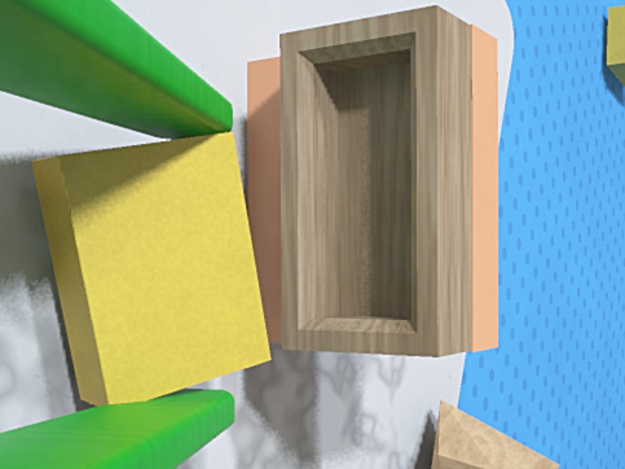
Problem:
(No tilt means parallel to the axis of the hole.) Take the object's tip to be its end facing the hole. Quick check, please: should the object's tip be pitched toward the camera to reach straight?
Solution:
No
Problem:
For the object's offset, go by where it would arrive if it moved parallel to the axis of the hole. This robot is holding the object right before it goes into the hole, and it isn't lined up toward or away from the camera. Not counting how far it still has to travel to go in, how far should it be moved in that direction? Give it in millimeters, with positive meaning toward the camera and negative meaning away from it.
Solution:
+13.5 mm
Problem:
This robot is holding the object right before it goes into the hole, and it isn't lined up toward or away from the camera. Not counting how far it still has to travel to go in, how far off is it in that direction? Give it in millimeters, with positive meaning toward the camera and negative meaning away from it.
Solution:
-13.5 mm
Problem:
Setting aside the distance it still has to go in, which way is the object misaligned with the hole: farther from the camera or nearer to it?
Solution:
Farther
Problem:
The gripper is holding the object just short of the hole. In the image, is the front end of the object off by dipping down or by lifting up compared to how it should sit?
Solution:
up
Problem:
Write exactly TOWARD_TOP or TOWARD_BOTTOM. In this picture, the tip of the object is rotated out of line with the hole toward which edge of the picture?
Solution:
TOWARD_TOP
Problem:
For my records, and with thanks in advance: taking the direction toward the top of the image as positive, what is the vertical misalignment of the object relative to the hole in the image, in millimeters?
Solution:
-11.7 mm
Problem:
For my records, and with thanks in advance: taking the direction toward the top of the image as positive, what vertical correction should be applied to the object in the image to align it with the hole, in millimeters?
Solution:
+11.7 mm
